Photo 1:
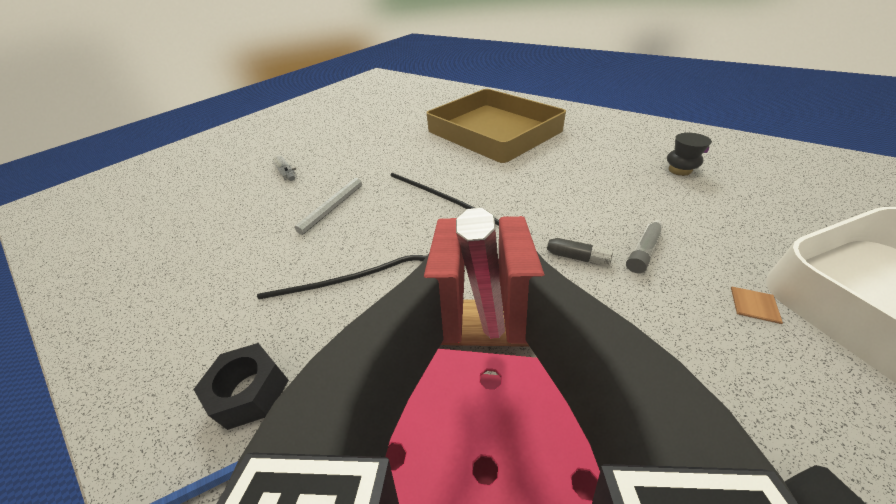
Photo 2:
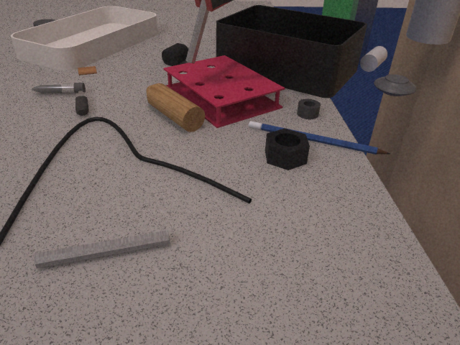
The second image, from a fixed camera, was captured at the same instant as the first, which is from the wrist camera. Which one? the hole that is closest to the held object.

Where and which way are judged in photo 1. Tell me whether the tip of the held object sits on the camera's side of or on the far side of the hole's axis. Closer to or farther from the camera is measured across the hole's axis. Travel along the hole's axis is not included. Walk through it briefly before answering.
Photo 1: tip at (494, 327), hole at (490, 378)
Photo 2: tip at (190, 61), hole at (200, 83)
Let g be the gap along the axis, d the offset away from photo 1's camera, and s the offset to the right in photo 1
s ≈ 1.0 mm
In photo 1 it looks 23.3 mm out along the axis: 0.45 g + 0.89 d - 0.01 s = 23.3
In photo 2 it looks 24.0 mm out along the axis: 0.92 g - 0.21 d + 0.34 s = 24.0
Solving: g = 28.4 mm, d = 11.8 mm
=> Far side
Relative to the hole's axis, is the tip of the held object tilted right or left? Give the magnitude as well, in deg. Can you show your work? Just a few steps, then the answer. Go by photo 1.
Tip at (494, 327)
50 mm back along its center line: (486, 285)
If it were straight, that would be at (496, 252)
The difference has a component of 8.7 px left
At about 2.7 px/mm, that's 8.7 / 2.7 = 3.2 mm
Its back end leans asin(3.2 / 50) = 4° that way, so its tip points right
=> 4° right
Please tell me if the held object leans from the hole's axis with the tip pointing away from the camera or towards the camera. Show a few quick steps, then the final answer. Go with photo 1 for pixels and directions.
If it were straight, the held object would be seen about 35° from end-on
It's seen about 17° from end-on
Its back end leans 35 - 17 = 18° towards the camera, so its tip points away from the camera
=> Away
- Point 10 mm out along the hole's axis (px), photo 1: (490, 369)
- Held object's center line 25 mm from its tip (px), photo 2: (196, 39)
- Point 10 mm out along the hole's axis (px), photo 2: (200, 75)
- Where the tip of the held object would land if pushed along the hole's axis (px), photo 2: (191, 85)
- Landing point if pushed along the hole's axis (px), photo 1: (493, 358)
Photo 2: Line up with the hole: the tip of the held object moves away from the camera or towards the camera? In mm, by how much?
5.2 mm away
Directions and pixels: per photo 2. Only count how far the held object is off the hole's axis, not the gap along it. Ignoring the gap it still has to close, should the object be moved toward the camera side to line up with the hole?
No
